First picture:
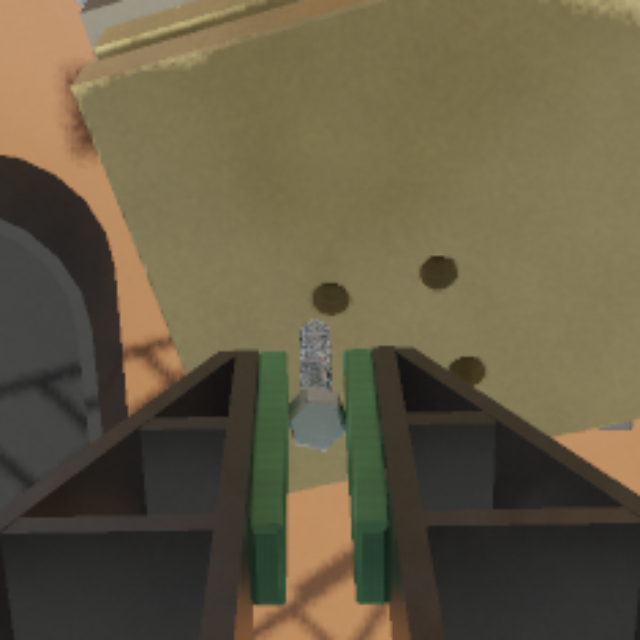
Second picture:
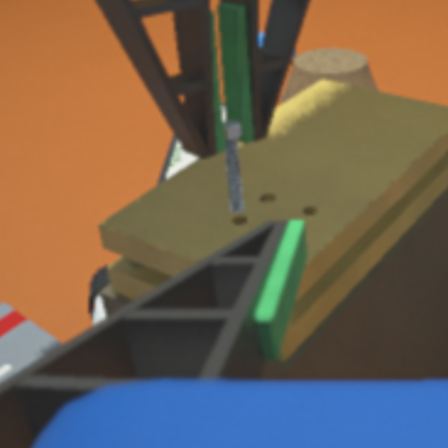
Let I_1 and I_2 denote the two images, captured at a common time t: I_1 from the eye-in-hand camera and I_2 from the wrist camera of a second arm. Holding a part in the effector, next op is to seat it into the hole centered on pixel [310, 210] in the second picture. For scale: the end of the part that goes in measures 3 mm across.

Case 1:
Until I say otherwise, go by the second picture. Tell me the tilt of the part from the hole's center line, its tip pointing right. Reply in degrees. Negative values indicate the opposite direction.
1
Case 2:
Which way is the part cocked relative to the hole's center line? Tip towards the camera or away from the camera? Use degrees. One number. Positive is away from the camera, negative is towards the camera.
-6
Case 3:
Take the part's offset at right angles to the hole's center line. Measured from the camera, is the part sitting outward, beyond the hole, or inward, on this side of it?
Inward
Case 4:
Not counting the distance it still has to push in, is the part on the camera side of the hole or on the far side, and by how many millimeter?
On the camera side, 4 mm.
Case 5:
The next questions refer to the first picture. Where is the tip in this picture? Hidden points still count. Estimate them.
(314, 333)
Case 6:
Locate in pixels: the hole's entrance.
(466, 373)
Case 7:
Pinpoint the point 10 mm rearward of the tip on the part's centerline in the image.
(315, 377)
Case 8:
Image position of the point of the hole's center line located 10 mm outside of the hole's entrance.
(471, 426)
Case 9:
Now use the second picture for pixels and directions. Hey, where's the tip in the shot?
(237, 210)
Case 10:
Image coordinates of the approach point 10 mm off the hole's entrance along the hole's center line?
(309, 171)
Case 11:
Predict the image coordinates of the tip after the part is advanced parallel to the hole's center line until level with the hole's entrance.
(238, 225)
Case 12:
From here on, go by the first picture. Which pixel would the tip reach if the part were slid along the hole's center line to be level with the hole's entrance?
(316, 314)
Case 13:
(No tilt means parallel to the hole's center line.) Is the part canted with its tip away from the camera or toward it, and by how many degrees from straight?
Tip away from the camera, 5°
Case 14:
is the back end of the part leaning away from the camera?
no
